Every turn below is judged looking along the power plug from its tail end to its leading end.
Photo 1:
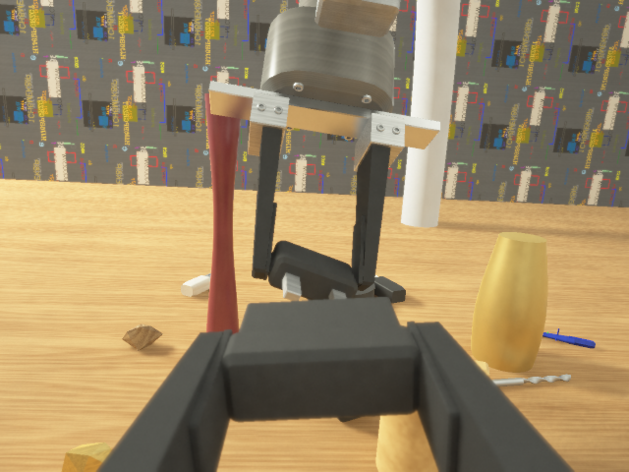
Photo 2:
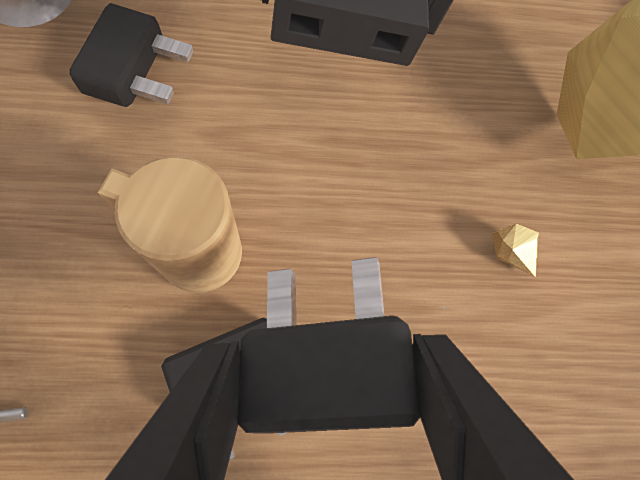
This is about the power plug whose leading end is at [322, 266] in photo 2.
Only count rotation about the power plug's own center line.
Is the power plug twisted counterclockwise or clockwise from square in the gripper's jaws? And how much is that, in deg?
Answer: 14° counterclockwise
